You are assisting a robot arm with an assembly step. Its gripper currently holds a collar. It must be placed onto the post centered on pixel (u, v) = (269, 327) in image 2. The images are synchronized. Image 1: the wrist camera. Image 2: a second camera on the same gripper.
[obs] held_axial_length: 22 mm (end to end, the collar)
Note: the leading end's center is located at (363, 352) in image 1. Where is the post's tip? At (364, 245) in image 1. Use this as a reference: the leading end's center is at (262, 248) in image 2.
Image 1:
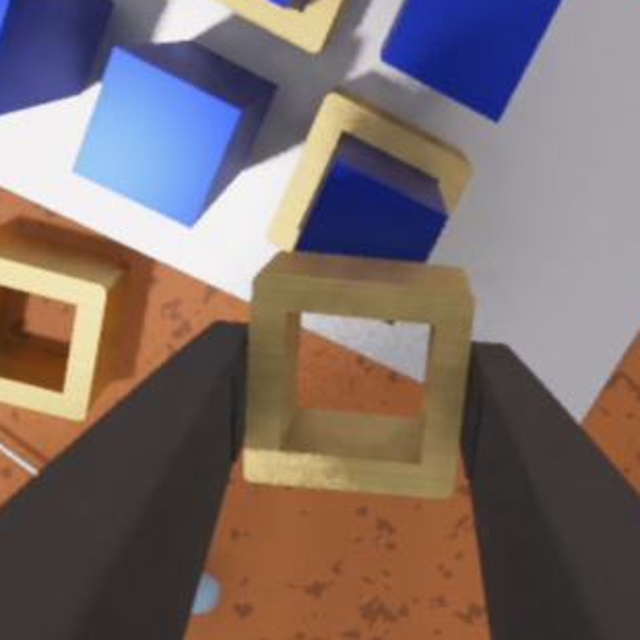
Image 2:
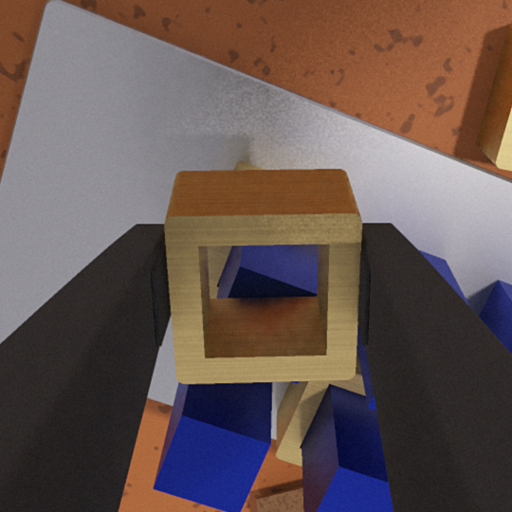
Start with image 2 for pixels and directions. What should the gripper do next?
Tilt the collar's back end 2.4° left and 4.5° closer to the camera, pivoting on its leading end. Turn it 21.4° clockwise, as seen from its back end. Move the collar 2.1 mm right and 17.1 mm farther from the camera. Then guide it straight on.
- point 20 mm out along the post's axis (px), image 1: (362, 277)
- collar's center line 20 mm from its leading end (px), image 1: (356, 386)
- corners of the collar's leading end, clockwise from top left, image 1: (273, 248), (467, 267), (446, 449), (264, 432)
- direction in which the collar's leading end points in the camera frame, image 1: [0.02, -0.33, 0.95]
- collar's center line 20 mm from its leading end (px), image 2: (264, 297)
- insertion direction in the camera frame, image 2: [-0.01, -0.40, 0.91]
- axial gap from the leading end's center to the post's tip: 1.9 mm
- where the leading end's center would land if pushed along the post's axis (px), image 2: (263, 245)
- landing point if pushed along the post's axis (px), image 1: (363, 348)
